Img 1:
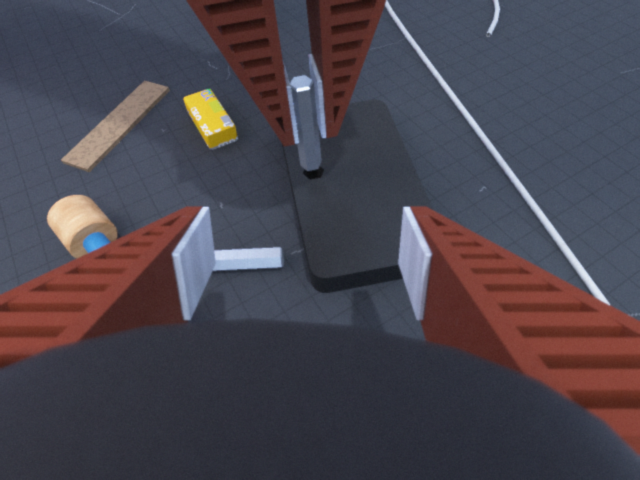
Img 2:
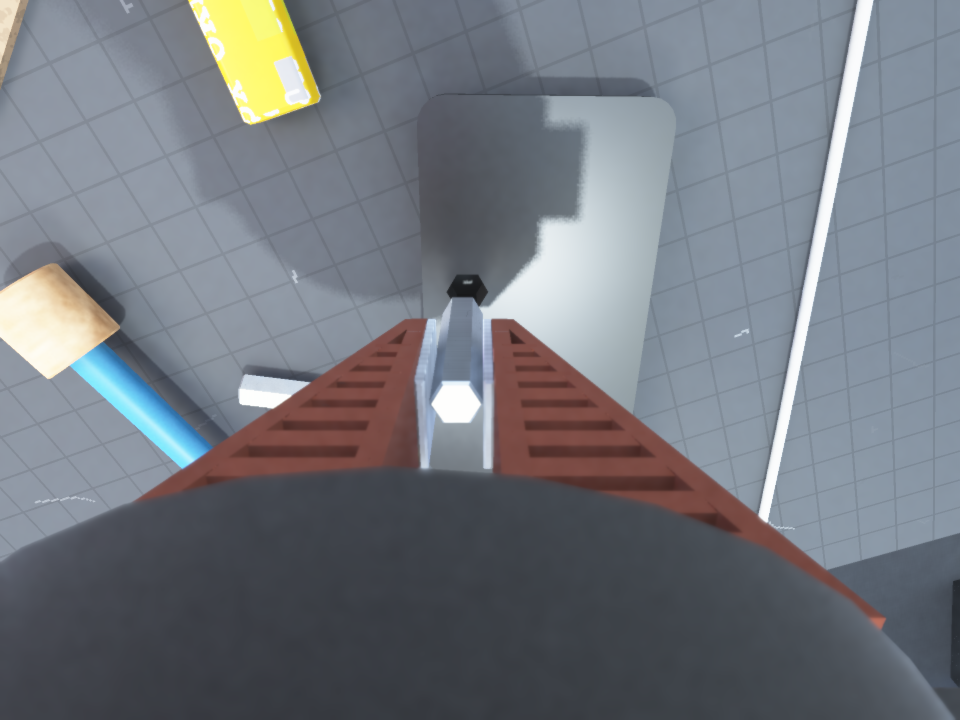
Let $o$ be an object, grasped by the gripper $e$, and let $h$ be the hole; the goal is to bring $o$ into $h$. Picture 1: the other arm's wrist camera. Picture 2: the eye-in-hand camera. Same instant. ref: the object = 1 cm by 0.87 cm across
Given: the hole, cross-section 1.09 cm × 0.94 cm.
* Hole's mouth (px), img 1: (313, 171)
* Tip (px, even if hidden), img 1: (311, 164)
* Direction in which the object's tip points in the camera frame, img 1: [0.07, 0.56, 0.82]
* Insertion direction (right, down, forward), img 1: [0.02, 0.57, 0.82]
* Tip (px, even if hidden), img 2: (462, 313)
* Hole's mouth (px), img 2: (467, 292)
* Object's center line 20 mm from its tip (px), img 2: (460, 346)
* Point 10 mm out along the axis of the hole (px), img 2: (468, 305)
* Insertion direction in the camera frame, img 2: [-0.04, -0.44, 0.90]
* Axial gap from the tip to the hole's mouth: 8 mm
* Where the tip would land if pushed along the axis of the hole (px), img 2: (462, 301)
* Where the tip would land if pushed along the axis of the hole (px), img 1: (311, 176)
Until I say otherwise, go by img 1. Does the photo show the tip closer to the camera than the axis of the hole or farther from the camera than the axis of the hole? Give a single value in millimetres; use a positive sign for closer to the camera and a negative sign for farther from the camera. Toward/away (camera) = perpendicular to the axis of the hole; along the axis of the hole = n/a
3
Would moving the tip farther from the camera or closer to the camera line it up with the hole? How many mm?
3 mm farther
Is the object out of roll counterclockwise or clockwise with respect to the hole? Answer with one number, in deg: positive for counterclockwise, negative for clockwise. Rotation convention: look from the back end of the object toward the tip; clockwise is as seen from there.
1
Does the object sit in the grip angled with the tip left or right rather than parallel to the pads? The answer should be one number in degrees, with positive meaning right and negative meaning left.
0
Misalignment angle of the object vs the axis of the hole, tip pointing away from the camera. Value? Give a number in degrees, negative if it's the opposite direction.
0
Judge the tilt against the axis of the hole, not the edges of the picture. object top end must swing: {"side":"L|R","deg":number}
{"side":"R","deg":2}
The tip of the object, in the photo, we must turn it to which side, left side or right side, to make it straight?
left
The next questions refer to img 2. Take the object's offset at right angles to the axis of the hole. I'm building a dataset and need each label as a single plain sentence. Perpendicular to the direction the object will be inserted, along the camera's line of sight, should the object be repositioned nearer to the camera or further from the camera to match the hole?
It should be repositioned nearer to the camera.
